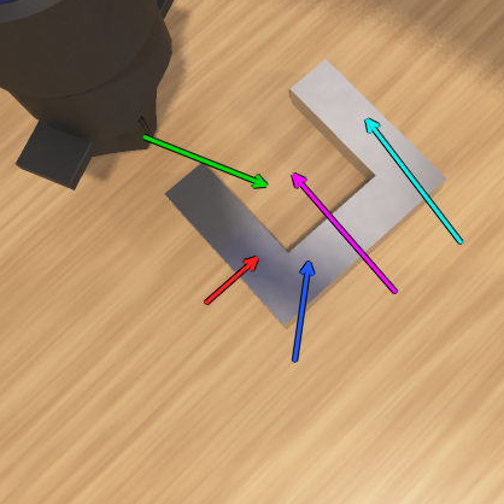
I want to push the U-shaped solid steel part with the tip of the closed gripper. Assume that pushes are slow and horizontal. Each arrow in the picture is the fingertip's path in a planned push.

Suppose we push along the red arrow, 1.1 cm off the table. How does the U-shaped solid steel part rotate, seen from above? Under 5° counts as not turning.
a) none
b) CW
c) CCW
a
